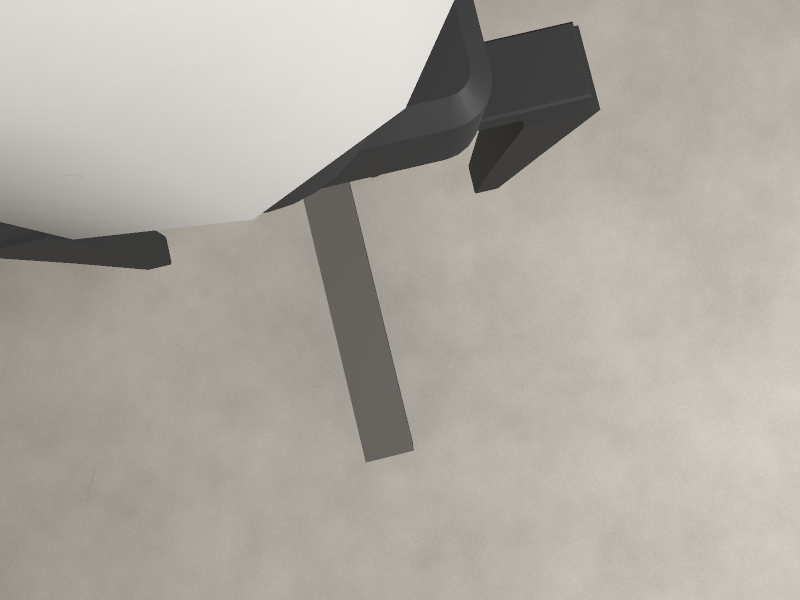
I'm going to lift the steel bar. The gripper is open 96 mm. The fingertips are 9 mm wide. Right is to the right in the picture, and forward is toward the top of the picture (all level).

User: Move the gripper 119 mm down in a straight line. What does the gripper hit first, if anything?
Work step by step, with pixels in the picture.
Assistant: Path of the gripper's tip: (321, 215) to (348, 263)
Height above the table: 104 mm to -16 mm
After 104 mm, a finger hits the table at (449, 243).
Answer: The table
